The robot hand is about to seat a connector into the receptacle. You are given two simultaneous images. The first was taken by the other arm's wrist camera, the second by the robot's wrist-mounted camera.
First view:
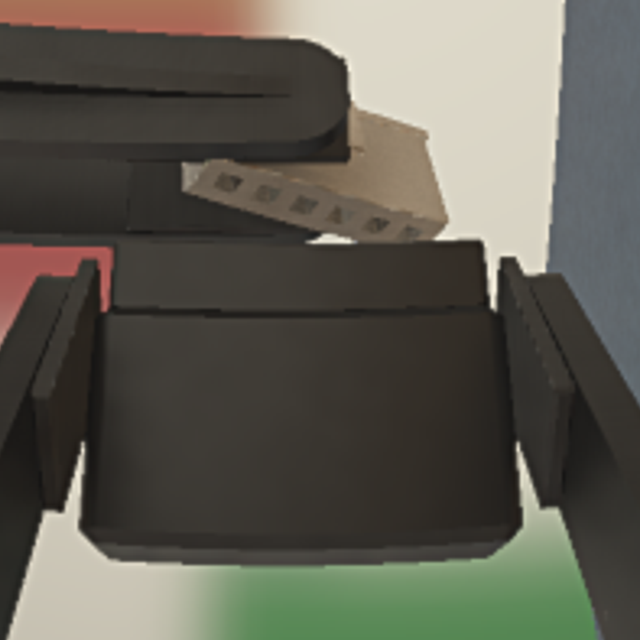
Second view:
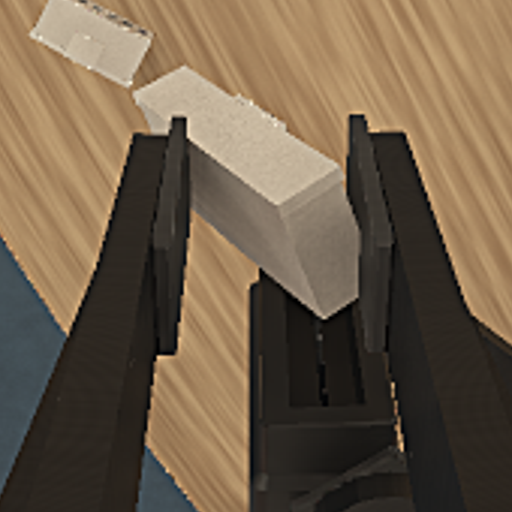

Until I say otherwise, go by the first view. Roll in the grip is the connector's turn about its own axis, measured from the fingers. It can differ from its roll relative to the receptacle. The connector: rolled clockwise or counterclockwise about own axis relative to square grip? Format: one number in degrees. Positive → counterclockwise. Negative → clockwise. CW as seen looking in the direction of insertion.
31.1

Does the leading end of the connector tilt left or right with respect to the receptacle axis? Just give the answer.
Right

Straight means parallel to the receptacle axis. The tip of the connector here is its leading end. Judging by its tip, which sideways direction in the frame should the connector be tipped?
Left

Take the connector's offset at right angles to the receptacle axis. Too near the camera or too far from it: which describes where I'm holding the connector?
Too far from it.

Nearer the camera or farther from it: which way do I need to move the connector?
Nearer the camera.

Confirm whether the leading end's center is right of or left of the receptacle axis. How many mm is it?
3.3 mm right

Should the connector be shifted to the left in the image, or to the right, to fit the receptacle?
It should be shifted to the left.

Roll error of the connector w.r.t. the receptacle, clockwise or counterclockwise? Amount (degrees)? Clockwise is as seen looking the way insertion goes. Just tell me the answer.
30.1° counterclockwise

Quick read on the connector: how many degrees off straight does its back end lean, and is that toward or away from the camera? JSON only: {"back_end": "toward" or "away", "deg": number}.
{"back_end": "away", "deg": 17.1}
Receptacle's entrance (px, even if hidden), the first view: (298, 266)
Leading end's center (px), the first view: (322, 211)
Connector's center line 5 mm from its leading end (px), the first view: (317, 186)
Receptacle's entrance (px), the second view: (319, 316)
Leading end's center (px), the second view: (271, 240)
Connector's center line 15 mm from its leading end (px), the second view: (237, 160)
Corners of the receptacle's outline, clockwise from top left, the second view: (282, 243), (342, 241), (366, 404), (289, 407)
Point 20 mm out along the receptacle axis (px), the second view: (322, 200)
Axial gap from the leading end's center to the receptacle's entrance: 11.3 mm
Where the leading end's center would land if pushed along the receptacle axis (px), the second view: (270, 303)
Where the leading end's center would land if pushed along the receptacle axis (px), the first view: (323, 283)
